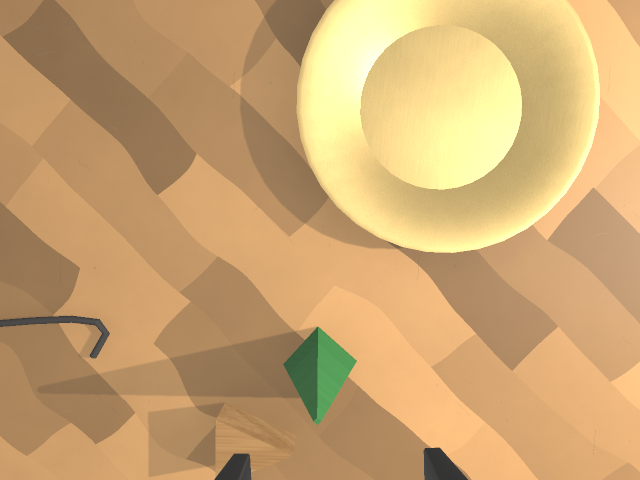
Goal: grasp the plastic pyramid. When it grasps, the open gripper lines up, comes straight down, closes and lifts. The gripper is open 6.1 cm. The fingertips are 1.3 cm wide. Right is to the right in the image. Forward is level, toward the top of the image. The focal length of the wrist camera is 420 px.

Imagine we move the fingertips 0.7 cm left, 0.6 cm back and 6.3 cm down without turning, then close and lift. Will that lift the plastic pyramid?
Yes.
